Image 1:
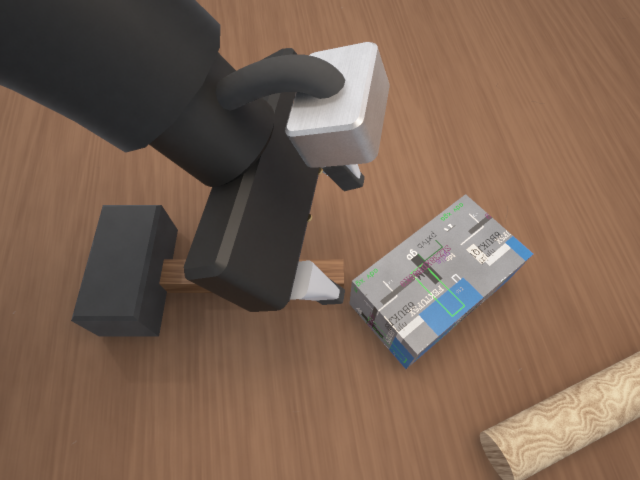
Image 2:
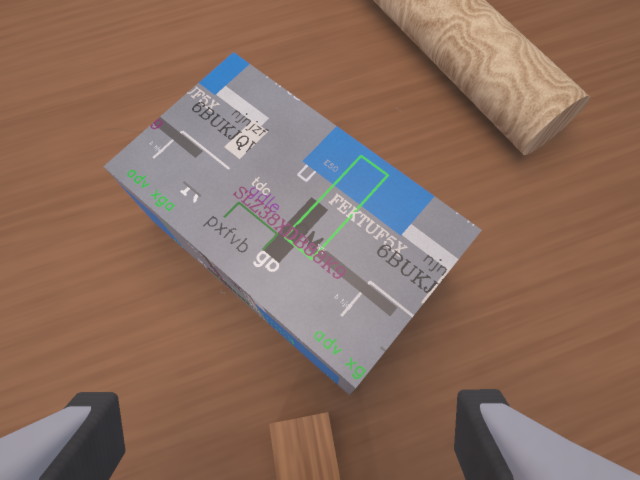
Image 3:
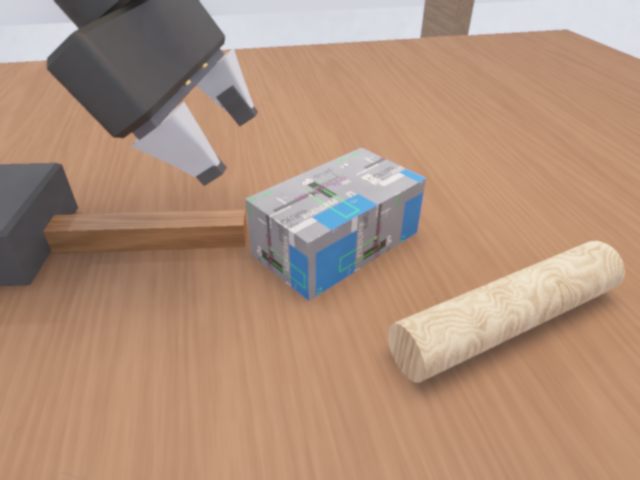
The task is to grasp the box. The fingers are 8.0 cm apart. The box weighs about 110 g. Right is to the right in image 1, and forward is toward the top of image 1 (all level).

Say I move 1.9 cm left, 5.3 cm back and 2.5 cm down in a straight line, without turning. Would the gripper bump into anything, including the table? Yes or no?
No
